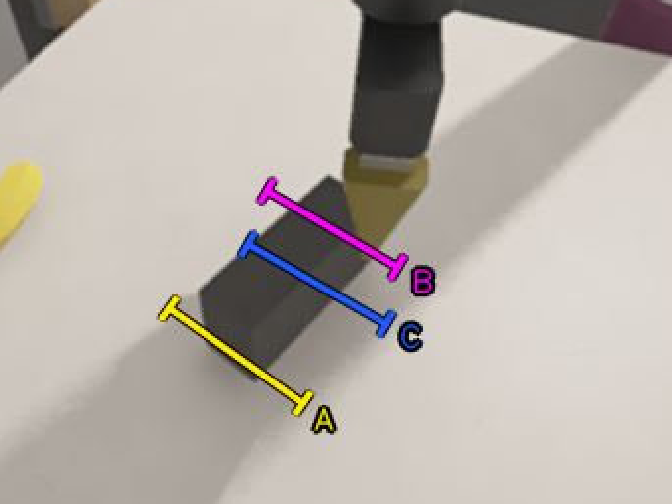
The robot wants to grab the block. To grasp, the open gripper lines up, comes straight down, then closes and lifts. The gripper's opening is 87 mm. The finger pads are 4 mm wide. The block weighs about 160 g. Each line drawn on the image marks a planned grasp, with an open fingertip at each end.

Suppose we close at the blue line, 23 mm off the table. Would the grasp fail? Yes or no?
No
